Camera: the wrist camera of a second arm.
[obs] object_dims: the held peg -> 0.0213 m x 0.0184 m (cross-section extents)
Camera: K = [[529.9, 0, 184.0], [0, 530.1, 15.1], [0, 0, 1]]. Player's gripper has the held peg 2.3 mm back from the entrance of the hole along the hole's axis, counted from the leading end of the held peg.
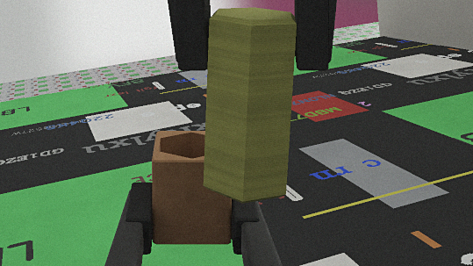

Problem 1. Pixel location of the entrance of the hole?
[191, 144]
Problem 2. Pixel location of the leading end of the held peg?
[245, 183]
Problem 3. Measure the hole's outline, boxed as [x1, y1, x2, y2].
[158, 132, 224, 157]
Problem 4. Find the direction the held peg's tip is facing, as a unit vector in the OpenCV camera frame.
[-0.03, 0.99, 0.16]
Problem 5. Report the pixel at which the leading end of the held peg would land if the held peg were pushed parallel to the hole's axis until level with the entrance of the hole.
[245, 192]
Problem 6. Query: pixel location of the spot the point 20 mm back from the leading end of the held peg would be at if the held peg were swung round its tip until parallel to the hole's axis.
[246, 99]
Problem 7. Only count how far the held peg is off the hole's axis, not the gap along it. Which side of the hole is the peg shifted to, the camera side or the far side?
The camera side, 30.8 mm.
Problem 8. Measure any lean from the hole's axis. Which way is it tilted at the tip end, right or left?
left
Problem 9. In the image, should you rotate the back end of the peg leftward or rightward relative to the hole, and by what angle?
Leftward, 2°
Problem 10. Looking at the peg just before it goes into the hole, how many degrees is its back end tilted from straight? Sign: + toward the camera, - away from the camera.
+2°
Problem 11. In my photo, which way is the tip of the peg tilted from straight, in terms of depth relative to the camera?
Away from the camera
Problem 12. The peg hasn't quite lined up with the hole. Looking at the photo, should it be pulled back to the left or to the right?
It should be pulled back to the left.
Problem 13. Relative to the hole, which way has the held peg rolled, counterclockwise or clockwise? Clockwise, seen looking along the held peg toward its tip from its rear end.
clockwise
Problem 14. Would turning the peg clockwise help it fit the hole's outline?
No.
